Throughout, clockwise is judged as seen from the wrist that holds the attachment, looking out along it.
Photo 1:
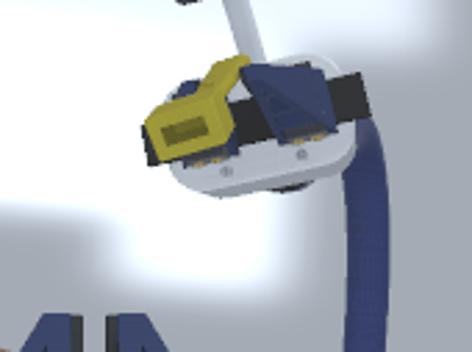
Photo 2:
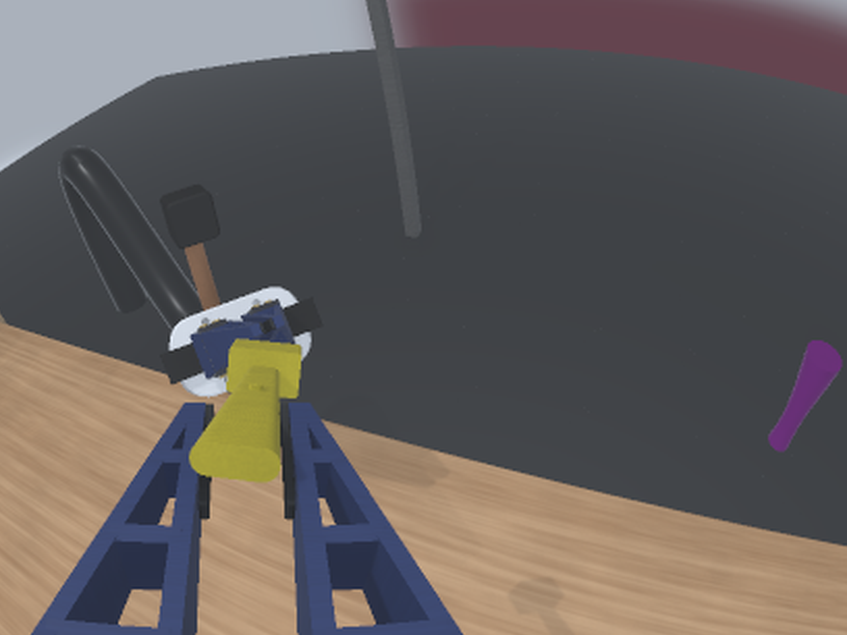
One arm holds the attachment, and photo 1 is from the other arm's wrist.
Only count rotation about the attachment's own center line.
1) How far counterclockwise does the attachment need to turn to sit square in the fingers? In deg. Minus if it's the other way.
5

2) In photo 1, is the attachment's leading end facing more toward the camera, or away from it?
Toward
